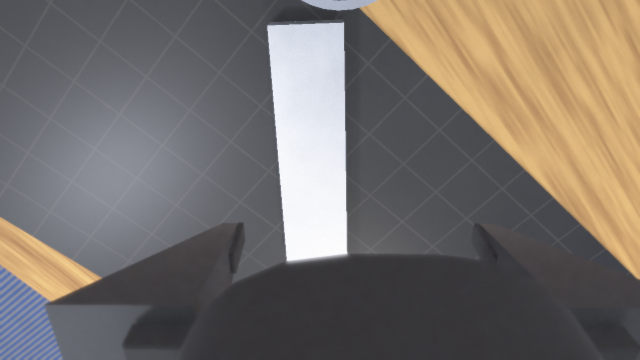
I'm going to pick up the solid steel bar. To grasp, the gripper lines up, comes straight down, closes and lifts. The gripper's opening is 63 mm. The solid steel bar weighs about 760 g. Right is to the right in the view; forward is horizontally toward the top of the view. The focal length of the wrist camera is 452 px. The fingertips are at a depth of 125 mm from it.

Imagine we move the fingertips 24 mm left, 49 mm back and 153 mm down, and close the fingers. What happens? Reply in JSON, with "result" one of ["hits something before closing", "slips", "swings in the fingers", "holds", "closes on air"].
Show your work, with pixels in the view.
Open fingertips: (250, 163) and (350, 164)
Their height above the table: 9 mm
Way in: clear.
The fingers overlap it by 4 mm from their tips.
Width at the pads: 40 mm
Once gripped, the pads press on it head-on.
Weight: about 760 g
Center of mass: (312, 165), 2 mm horizontally from the middle of where it's gripped
The pads can hold that.
Answer: {"result": "holds"}

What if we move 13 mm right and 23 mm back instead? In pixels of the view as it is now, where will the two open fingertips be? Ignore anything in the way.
(293, 297) and (503, 298)

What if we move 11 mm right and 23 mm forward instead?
(280, 156) and (528, 157)

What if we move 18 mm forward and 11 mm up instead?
(233, 191) and (498, 192)

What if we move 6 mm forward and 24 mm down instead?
(255, 175) and (452, 176)
